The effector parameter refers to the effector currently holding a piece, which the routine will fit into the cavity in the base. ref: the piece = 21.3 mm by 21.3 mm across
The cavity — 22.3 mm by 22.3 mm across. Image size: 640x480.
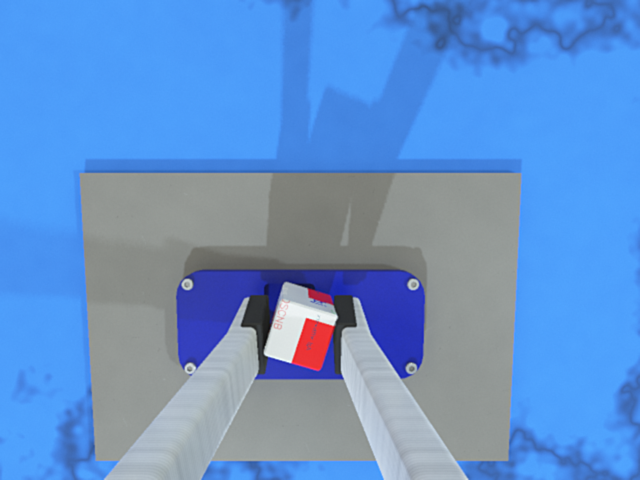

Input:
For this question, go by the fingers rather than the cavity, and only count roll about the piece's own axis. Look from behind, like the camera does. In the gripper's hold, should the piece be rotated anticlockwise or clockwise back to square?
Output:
It should be rotated anticlockwise by 18 degrees.
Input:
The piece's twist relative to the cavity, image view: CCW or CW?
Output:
CW
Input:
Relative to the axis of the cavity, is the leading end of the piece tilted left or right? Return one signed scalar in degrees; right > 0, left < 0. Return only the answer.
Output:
-3
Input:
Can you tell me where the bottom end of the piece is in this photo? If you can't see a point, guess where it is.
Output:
(300, 311)
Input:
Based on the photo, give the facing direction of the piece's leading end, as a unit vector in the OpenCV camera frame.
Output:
[-0.05, -0.09, 0.99]
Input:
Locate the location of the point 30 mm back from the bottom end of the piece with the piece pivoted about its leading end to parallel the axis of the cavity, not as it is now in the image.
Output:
(296, 334)
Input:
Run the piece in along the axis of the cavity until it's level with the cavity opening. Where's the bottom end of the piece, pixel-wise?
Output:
(301, 308)
